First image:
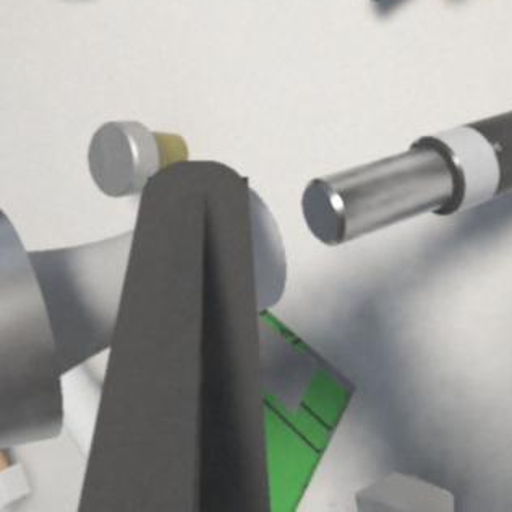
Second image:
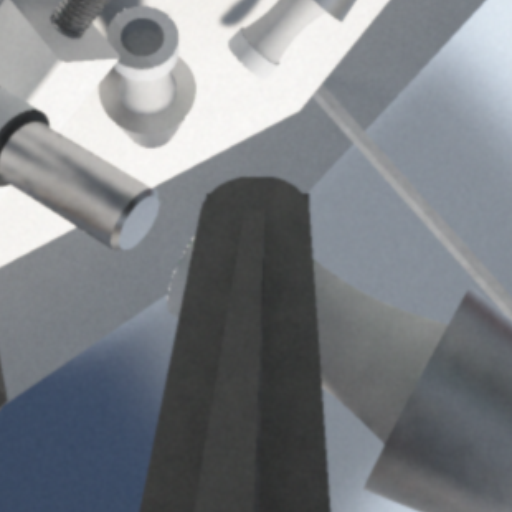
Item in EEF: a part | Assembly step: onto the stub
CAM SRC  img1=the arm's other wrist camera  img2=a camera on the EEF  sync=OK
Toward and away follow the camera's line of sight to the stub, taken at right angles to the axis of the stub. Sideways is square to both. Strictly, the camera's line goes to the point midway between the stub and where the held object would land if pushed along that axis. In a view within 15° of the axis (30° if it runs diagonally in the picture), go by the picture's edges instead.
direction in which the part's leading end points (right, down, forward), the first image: [0.85, -0.19, 0.50]
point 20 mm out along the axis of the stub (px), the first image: (223, 245)
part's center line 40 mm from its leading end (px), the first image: (19, 320)
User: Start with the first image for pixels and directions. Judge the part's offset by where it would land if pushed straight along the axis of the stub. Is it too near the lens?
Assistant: No
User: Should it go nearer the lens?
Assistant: Yes
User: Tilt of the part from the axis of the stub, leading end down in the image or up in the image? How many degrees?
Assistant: 0°
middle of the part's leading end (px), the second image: (207, 256)
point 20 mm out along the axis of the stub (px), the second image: (233, 280)
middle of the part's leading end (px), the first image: (250, 243)
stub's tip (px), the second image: (139, 222)
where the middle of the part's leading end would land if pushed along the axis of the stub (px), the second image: (140, 215)
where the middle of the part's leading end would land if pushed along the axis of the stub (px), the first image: (316, 221)
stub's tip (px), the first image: (319, 213)
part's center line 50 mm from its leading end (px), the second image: (480, 422)
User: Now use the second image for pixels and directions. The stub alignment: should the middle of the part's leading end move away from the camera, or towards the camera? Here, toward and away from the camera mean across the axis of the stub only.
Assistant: away
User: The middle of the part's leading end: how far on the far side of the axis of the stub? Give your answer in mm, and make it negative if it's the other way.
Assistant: -2
